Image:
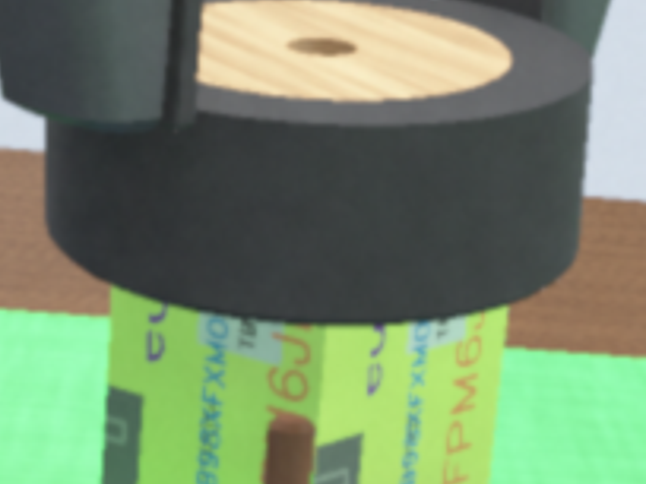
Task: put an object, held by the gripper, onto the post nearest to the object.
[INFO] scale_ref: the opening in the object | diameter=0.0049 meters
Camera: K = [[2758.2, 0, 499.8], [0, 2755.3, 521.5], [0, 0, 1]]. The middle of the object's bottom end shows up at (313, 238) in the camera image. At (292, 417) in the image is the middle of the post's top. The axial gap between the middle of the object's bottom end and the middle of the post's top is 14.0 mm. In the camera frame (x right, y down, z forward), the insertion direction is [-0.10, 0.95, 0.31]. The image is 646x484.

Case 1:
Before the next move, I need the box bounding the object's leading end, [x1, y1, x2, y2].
[47, 160, 577, 331]
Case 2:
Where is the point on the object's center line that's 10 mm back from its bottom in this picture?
(319, 99)
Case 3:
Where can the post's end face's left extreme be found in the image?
(276, 416)
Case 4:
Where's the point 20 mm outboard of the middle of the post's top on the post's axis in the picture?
(314, 145)
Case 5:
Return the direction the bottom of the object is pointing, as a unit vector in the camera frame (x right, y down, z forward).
[-0.07, 0.91, 0.41]
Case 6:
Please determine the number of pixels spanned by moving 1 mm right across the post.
13.9
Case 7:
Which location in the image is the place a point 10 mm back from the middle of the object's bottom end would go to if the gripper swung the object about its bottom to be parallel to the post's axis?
(325, 96)
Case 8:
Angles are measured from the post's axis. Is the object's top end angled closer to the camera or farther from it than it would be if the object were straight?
It's angled closer to the camera.
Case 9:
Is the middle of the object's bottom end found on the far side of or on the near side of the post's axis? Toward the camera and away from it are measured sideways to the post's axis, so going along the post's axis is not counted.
Near side
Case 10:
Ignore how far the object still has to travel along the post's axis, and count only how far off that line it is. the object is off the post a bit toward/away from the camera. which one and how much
toward, 2.8 mm
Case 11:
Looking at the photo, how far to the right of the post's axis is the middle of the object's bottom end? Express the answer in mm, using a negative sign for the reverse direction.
0.5
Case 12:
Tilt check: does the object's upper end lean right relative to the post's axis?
No
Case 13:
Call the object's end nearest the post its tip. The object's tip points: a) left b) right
b
